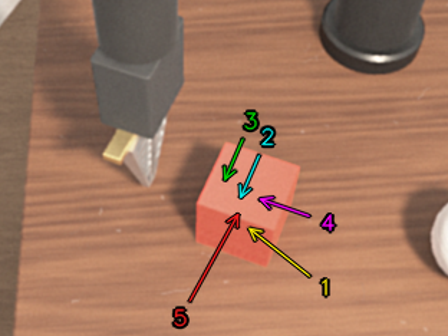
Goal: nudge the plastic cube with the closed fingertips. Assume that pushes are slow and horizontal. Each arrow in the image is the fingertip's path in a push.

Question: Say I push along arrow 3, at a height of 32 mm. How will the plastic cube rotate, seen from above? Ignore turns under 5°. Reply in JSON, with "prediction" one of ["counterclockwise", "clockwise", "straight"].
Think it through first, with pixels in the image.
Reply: The push goes from [242, 139] to [225, 179].
In the image, it goes mostly down.
The center of mass is at [246, 205].
The push's line passes left of the center of mass.
Pushing down, left of the center of mass, turns it counterclockwise.
Answer: {"prediction": "counterclockwise"}
